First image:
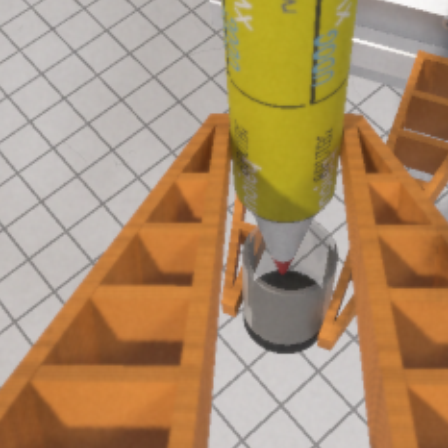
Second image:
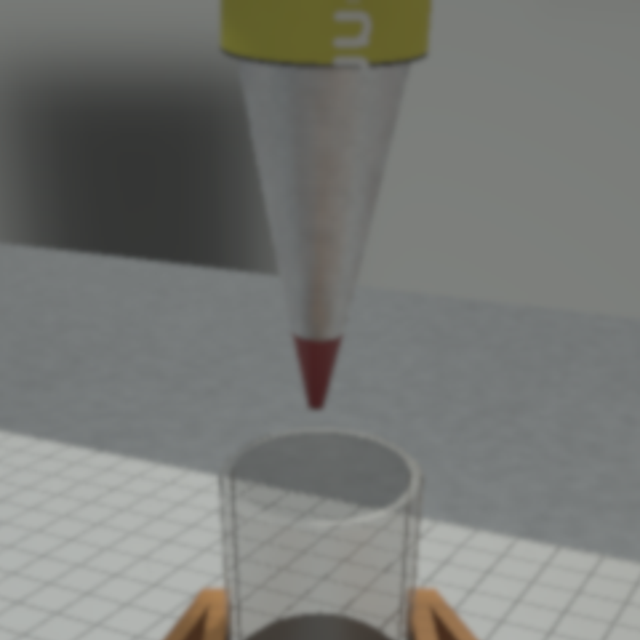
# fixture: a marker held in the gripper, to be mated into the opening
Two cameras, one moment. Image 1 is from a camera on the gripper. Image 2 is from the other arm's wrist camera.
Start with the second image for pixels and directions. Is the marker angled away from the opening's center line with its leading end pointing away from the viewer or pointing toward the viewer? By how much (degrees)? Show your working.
If it were straight, the marker would be seen about 64° from end-on
It's seen about 66° from end-on
Its rear end leans 66 - 64 = 2° away from the viewer, so its leading end points toward the viewer
Final answer: Toward, 2°
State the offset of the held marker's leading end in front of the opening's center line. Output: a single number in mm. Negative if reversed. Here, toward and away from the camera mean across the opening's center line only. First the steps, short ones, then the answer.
The second image: leading end at (315, 406), opening at (320, 473)
The first image: leading end at (282, 269), opening at (290, 252)
Let g be the gap along the axis, d the offset away from the second image's camera, and s the offset to the right in the second image
s ≈ -0.6 mm
In the second image it looks 6.9 mm out along the axis: 0.87 g + 0.49 d = 6.9
In the first image it looks -3.7 mm out along the axis: 0.52 g - 0.82 d + 0.23 s = -3.7
Solving: g = 4.0 mm, d = 6.9 mm
Final answer: -6.9
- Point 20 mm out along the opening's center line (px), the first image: (295, 200)
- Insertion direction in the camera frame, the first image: [-0.02, 0.60, 0.80]
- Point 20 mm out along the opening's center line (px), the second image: (322, 279)
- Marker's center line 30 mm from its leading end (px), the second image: (323, 91)
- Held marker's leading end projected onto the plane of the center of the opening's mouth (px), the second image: (315, 441)
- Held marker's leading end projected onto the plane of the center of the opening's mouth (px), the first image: (281, 279)
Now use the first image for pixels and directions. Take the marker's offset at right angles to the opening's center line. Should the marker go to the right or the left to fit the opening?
It should go to the right.
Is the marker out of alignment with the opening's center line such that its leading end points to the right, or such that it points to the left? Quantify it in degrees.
Right, 1°
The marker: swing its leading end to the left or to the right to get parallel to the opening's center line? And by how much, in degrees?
Left, 1°
